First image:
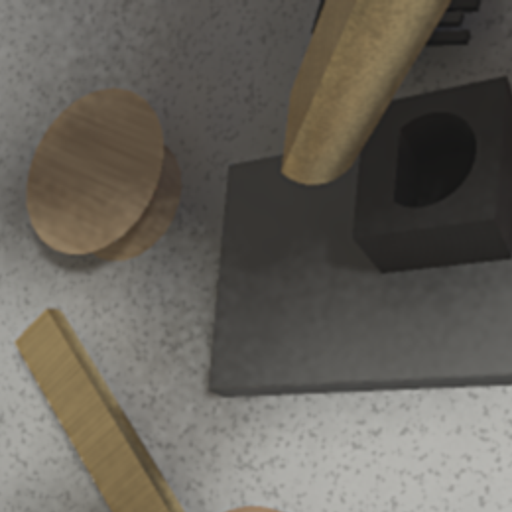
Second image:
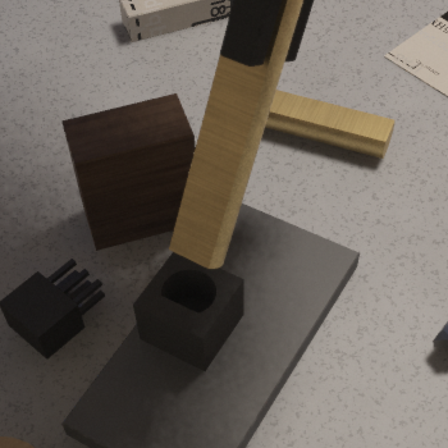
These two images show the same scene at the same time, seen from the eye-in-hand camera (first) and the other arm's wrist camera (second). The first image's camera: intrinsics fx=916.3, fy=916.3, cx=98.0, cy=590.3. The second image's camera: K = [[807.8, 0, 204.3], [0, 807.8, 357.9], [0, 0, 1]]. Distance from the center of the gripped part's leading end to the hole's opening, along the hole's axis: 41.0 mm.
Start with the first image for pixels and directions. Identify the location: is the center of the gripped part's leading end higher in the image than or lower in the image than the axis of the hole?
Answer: Lower
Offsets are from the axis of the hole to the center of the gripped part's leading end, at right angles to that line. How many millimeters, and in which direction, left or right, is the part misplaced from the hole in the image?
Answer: 11.2 mm, left
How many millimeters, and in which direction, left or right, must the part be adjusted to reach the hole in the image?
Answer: 11.2 mm, right
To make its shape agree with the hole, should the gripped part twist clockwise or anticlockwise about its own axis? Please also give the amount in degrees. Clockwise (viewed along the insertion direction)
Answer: 1 deg anticlockwise
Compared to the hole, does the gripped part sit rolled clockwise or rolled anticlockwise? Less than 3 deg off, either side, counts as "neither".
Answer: neither
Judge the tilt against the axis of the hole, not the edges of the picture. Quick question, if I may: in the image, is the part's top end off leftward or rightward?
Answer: It is off 32° rightward.
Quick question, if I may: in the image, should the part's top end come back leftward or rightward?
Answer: It should come back 32° leftward.
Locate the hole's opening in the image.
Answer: (426, 160)
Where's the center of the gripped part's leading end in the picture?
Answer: (313, 135)
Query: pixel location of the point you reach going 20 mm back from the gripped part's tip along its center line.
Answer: (340, 77)
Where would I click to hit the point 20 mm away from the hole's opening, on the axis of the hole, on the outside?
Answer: (402, 116)
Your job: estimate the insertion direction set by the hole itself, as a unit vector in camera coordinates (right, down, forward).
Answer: [0.54, 0.05, 0.84]
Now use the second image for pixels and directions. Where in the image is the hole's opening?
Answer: (188, 291)
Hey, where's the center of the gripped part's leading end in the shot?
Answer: (196, 255)
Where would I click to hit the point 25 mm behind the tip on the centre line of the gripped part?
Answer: (216, 182)
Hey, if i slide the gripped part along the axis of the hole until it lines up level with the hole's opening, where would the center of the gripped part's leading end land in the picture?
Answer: (201, 324)
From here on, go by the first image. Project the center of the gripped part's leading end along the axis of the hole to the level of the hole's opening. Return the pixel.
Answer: (375, 220)
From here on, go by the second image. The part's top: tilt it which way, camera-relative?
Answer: Toward the camera.
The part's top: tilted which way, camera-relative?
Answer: Away from the camera.
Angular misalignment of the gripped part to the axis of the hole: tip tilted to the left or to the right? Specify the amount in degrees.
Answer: 19 deg left
